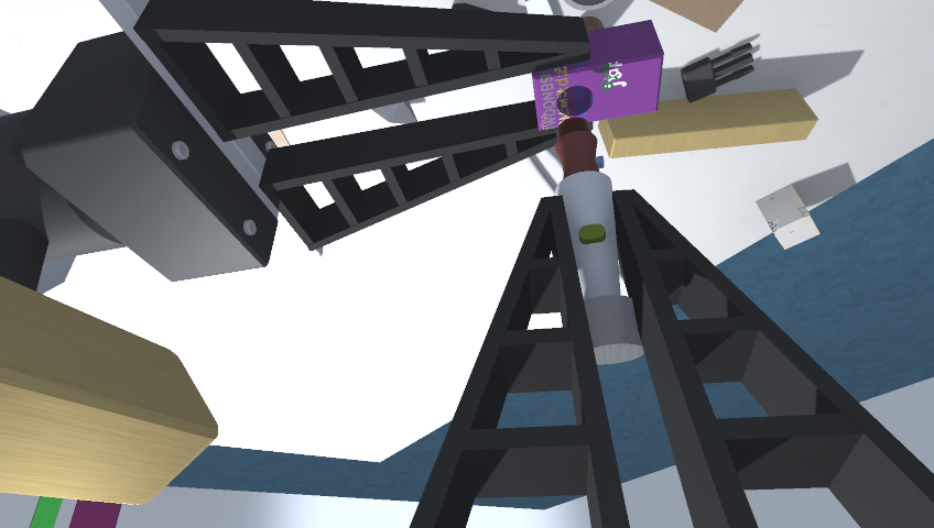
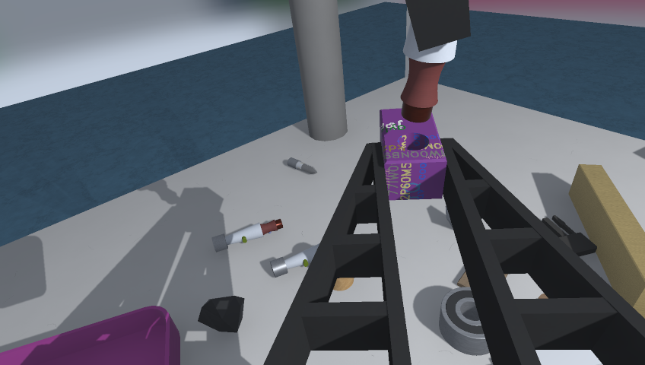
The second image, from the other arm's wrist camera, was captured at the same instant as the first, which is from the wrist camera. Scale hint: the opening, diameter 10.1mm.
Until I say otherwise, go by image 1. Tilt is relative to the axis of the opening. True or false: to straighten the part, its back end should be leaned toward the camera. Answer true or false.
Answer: true
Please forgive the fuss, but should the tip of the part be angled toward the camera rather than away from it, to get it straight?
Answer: No
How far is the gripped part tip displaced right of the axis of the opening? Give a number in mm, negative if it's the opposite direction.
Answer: -2
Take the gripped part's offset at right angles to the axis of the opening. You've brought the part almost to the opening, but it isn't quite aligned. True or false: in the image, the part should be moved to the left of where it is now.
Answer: False
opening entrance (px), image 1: (575, 101)
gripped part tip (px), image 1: (573, 128)
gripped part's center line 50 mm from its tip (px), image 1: (603, 303)
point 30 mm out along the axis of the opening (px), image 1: (591, 181)
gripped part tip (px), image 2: (415, 115)
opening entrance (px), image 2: (413, 141)
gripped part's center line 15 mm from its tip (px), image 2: (425, 67)
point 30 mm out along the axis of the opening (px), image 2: (418, 50)
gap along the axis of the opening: 11 mm
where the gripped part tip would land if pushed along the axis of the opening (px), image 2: (413, 144)
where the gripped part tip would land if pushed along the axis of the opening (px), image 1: (568, 102)
